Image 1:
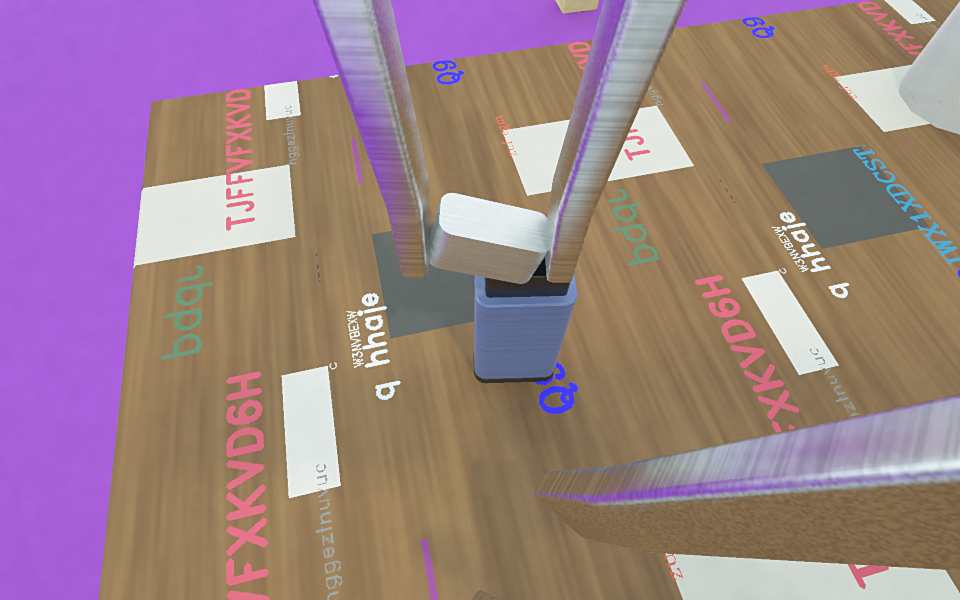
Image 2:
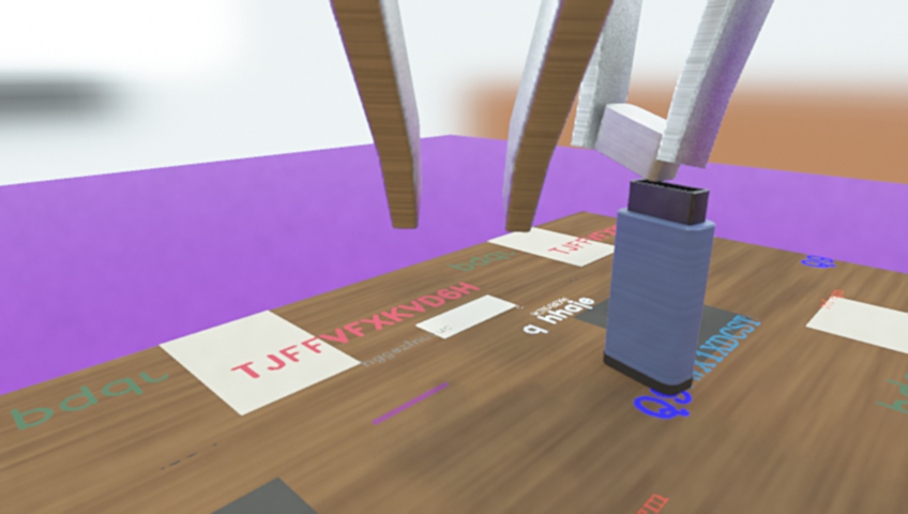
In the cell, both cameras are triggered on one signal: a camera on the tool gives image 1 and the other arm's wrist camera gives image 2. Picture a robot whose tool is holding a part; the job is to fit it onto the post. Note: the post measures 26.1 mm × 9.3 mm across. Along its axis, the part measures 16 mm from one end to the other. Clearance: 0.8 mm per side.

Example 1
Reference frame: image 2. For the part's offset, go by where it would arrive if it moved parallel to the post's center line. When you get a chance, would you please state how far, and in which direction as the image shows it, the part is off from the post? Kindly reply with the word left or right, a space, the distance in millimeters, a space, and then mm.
left 12 mm

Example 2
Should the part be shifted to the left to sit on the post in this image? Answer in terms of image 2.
No

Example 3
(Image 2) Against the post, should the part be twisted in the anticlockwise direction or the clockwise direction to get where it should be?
anticlockwise

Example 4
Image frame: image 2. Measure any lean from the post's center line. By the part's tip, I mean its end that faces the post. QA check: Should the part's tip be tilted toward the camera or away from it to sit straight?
The tip should be tilted 10° toward the camera.

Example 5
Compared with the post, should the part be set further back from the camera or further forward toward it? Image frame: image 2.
Further forward

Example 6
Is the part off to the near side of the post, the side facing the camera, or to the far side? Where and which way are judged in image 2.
far
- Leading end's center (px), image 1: (480, 256)
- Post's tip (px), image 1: (528, 264)
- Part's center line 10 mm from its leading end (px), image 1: (490, 236)
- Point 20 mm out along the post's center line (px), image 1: (535, 222)
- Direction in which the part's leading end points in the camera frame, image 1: [-0.28, 0.50, 0.82]
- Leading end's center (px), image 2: (633, 162)
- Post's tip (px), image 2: (668, 185)
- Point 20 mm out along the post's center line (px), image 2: (675, 124)
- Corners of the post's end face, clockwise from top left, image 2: (628, 180), (645, 177), (711, 190), (694, 193)
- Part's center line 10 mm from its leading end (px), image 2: (642, 135)
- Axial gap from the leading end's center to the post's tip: 6 mm
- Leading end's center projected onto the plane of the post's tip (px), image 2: (631, 178)
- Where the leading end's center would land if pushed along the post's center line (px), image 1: (479, 268)

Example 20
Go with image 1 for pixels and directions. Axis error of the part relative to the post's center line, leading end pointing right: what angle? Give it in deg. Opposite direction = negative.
-16

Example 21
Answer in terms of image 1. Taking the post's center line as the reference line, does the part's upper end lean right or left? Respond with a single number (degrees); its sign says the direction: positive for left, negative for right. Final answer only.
-16
